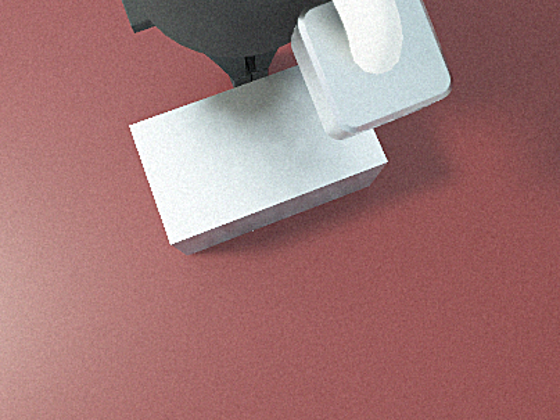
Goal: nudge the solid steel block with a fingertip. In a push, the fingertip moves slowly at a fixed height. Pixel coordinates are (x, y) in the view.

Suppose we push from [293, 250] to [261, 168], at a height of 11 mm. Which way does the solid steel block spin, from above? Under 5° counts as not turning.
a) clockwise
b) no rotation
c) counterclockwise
b
